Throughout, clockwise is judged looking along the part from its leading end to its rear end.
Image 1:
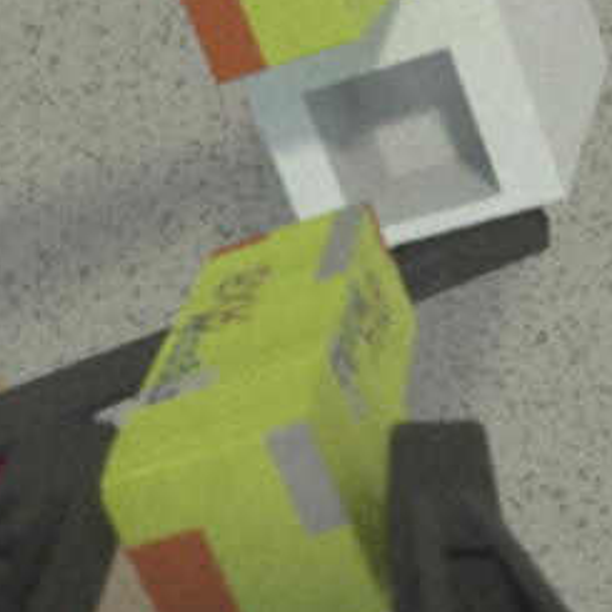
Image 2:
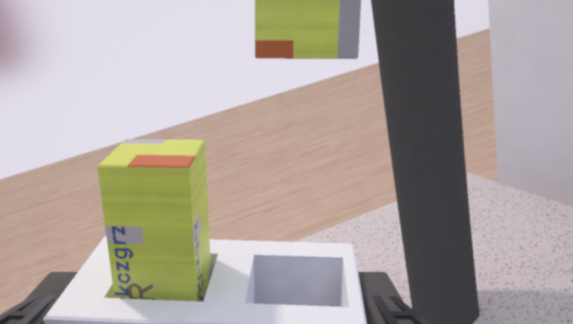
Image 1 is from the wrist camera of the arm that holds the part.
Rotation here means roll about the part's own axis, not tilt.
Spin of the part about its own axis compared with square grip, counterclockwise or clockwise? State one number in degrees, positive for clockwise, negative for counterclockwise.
+21
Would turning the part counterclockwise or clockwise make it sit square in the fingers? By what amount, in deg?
Counterclockwise, 21 degrees
